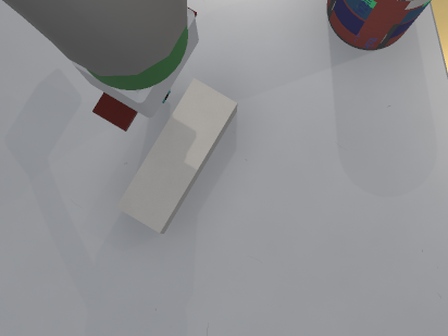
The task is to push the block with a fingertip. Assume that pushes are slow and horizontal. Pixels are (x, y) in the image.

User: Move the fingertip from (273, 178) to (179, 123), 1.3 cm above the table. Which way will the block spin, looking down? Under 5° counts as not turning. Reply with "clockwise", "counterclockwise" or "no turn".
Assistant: counterclockwise
